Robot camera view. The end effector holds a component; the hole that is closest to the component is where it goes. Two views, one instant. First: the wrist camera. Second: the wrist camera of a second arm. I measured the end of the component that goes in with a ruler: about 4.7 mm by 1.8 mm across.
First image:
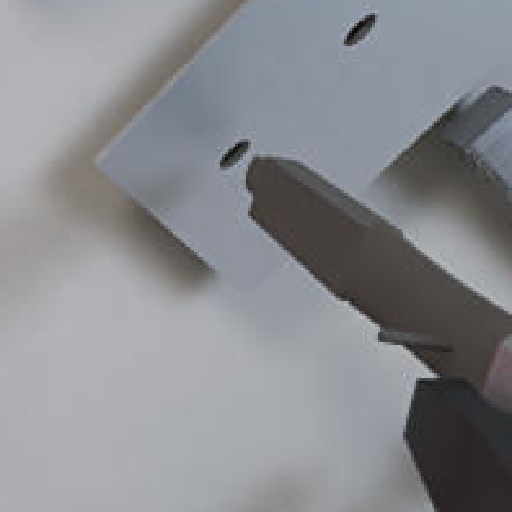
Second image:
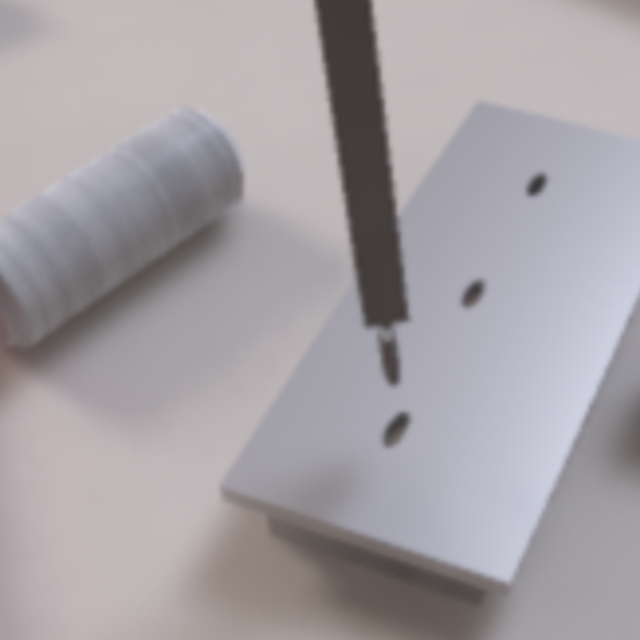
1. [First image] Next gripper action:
Swing the component's rear end 2.5° to the right and 4.1° toward the bottom of the picture, pivoting on its leading end. Turn it 31.4° clockwise, as seen from its rear end. Then push it straight in.
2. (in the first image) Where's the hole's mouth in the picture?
(234, 154)
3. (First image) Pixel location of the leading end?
(252, 172)
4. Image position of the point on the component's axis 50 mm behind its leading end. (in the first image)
(396, 287)
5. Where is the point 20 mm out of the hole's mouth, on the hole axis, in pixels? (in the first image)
(282, 199)
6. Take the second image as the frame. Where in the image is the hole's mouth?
(396, 429)
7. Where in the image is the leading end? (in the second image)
(391, 370)
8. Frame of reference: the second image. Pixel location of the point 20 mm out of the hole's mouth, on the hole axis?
(388, 283)
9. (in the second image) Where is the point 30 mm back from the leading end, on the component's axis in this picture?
(355, 99)
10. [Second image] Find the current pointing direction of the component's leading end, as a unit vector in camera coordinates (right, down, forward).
[0.08, 0.58, 0.81]
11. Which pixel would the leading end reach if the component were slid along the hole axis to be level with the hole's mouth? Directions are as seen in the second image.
(394, 429)
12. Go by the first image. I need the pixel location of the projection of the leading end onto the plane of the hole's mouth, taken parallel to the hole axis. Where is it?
(233, 154)
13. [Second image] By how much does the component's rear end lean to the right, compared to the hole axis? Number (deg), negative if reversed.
-3.4
